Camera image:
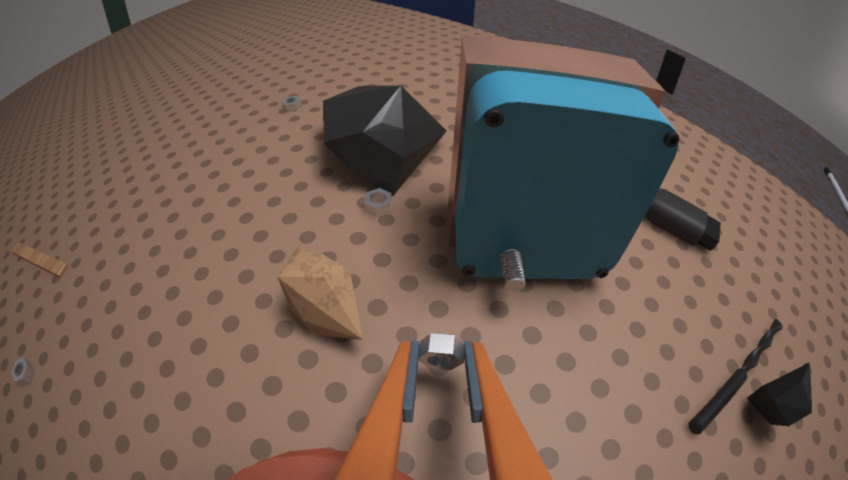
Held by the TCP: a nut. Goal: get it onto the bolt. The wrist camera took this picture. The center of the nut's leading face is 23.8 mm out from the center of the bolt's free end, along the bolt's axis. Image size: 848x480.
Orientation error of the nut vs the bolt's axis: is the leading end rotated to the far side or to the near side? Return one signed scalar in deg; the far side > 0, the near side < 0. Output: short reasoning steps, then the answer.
If it were straight, the nut would be seen about 64° from end-on
It's seen about 63° from end-on
Its back end leans 64 - 63 = 1° to the near side, so its leading end points to the far side
Answer: 1

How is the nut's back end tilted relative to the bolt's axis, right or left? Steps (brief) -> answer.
Leading end at (442, 342)
10 mm back along its center line: (439, 370)
If it were straight, that would be at (442, 370)
The difference has a component of 2.6 px left
At about 3.18 px/mm, that's 2.6 / 3.18 = 0.8 mm
Its back end leans asin(0.8 / 10) = 5° that way, so its leading end points right
Answer: left

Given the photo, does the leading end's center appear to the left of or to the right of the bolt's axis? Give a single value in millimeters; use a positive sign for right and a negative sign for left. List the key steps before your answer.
Leading end at (442, 342), bolt at (515, 285)
Gap along the axis ≈ 23.8 mm
Pushed straight on, it lands at (442, 283)
Its miss has a component of 72.6 px left
Scale that way ≈ 2.75 px/mm
Offset = 72.6 / 2.75 = 26.4 mm
Answer: -26.4

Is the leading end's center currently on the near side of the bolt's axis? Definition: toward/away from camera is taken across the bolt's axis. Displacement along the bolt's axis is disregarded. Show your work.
Leading end at (442, 342), bolt at (515, 285)
Gap along the axis ≈ 23.8 mm
Pushed straight on, it lands at (442, 283)
Its miss has a component of 8.0 px to the near side
Scale that way ≈ 1.57 px/mm
Offset = 8.0 / 1.57 = 5.1 mm
Answer: yes
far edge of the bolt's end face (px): (514, 291)
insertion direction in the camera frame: [0.03, -0.74, 0.67]
